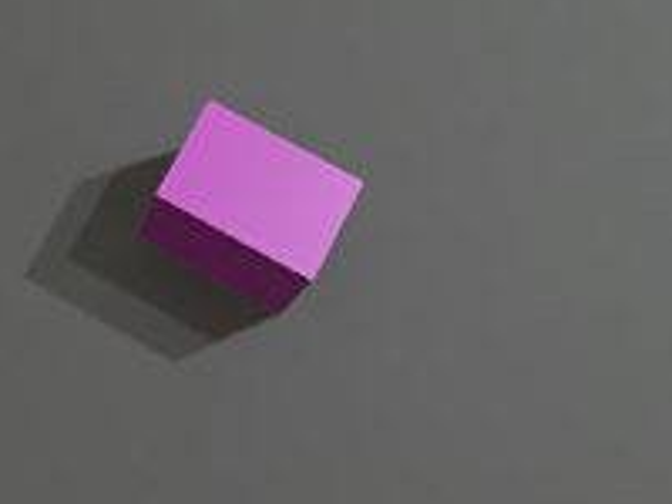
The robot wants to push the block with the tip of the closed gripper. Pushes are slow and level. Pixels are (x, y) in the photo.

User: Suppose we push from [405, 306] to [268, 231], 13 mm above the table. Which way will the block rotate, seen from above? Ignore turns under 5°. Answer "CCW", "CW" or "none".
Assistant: none
